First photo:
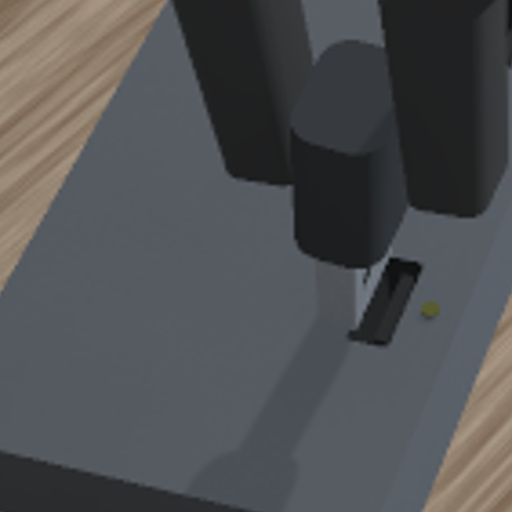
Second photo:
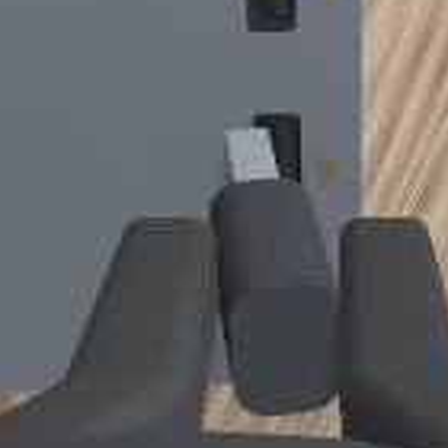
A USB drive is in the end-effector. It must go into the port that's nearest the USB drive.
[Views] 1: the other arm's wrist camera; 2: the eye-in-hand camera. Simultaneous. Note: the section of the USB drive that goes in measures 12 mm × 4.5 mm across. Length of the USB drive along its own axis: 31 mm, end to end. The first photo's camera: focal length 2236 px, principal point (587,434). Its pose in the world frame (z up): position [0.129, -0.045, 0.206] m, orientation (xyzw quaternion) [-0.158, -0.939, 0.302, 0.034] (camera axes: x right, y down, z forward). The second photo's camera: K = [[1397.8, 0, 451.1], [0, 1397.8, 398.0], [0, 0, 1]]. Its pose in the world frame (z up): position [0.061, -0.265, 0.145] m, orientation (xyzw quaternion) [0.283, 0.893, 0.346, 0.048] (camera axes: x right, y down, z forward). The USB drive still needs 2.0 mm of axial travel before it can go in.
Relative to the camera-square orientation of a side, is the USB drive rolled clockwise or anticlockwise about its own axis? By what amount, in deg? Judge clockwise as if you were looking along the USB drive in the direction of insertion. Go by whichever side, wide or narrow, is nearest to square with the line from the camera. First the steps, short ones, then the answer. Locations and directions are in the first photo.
Across its tip, its midline runs from (335,280) to (374,291)
Square to the camera, that would run from (334,285) to (375,285)
So it's rolled about 20° clockwise
So: Clockwise, 20 degrees

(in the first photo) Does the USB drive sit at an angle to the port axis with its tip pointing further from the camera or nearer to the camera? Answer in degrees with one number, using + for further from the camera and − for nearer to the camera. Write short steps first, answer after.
If it were straight, the USB drive would be seen about 40° from end-on
It's seen about 38° from end-on
Its tail end leans 40 - 38 = 2° nearer to the camera, so its tip points further from the camera
So: +2

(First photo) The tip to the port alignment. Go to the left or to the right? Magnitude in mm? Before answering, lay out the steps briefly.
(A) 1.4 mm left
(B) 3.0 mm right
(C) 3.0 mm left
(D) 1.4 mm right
Tip at (355,285), port at (385,301)
Gap along the axis ≈ 2.0 mm
Pushed straight in, it lands at (357,297)
Its miss has a component of 27.4 px to the left
Scale that way ≈ 9.06 px/mm
Offset = 27.4 / 9.06 = 3.0 mm
So: B

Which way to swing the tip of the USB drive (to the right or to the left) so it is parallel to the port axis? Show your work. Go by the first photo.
Tip at (355,285)
30 mm back along its center line: (354,100)
If it were straight, that would be at (319,94)
The difference has a component of 32.7 px to the right
At about 10.12 px/mm, that's 32.7 / 10.12 = 3.2 mm
Its tail end leans asin(3.2 / 30) = 6° that way, so its tip points to the left
So: Right
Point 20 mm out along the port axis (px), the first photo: (365,179)
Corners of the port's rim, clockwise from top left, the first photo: (383,255), (424,263), (387,348), (345,339)
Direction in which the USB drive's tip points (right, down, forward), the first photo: [-0.08, 0.56, 0.83]
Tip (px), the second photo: (248,178)
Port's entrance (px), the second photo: (278,165)
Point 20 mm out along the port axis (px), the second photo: (281,273)
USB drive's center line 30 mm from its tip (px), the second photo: (286,348)
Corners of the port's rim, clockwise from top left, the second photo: (252,114), (299,113), (303,213), (258,215)
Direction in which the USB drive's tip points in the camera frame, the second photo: [-0.22, -0.63, 0.75]
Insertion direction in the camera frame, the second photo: [-0.11, -0.65, 0.76]
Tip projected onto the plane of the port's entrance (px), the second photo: (248,168)
